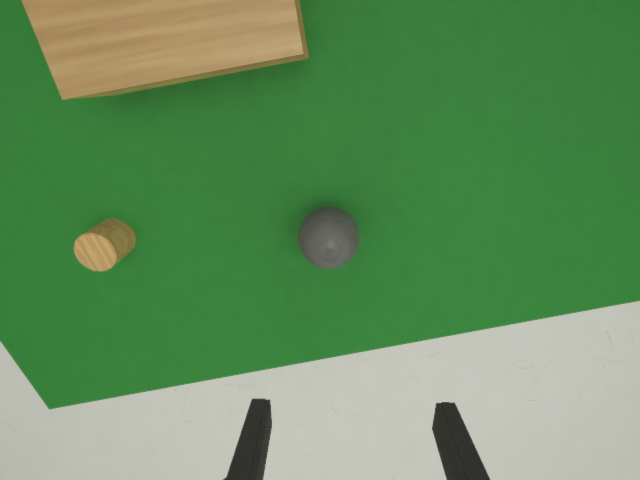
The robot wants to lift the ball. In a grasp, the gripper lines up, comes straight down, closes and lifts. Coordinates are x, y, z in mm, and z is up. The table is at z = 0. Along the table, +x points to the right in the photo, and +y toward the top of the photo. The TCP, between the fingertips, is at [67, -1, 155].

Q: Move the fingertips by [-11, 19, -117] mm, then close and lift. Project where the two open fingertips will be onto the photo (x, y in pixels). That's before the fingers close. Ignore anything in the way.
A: [278, 246] and [375, 247]

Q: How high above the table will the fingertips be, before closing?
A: 37 mm

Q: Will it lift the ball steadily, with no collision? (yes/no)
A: no

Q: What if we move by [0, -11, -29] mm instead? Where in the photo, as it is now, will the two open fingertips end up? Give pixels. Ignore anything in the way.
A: [281, 379] and [415, 381]

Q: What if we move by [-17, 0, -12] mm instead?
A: [234, 389] and [385, 392]

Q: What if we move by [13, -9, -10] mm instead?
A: [305, 408] and [455, 411]

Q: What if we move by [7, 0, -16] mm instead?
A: [292, 382] and [440, 385]

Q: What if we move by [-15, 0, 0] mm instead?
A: [235, 411] and [396, 414]

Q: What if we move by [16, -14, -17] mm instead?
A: [314, 405] and [457, 408]

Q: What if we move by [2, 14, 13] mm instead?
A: [269, 413] and [452, 417]
